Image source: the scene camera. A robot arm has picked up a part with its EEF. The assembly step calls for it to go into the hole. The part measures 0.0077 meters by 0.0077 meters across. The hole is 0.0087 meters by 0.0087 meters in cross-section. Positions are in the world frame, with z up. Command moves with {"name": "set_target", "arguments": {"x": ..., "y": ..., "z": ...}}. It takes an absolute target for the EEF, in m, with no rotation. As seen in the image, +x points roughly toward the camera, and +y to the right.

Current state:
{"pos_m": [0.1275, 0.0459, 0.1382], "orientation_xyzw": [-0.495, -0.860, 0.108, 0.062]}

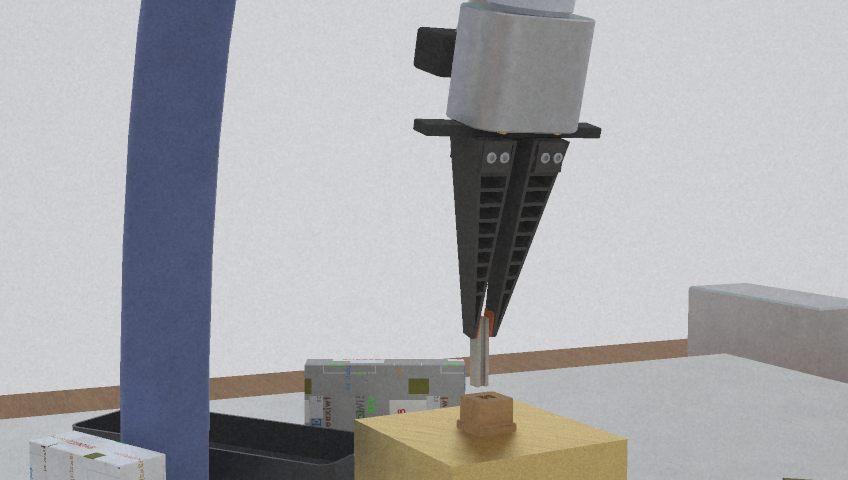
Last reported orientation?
[-0.495, -0.860, 0.108, 0.062]

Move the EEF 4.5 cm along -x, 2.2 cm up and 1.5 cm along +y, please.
{"name": "set_target", "arguments": {"x": 0.0825, "y": 0.0609, "z": 0.1602}}
